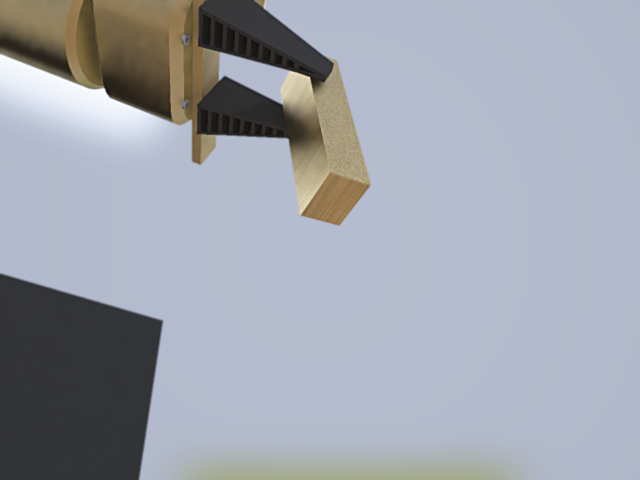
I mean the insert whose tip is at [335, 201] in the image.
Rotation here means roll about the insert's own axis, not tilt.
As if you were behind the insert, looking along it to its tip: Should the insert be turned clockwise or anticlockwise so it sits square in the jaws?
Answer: clockwise
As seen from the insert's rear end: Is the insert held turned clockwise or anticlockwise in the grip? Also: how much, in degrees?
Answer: anticlockwise, 18.9°
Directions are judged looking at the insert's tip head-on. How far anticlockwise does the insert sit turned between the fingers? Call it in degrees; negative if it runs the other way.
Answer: -18.9
